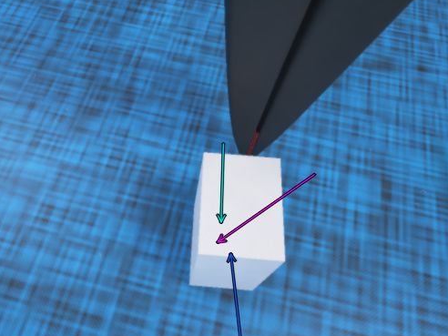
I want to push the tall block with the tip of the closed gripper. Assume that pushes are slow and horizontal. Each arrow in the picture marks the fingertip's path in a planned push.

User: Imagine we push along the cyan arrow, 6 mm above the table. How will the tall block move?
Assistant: It slides along with almost no turn.
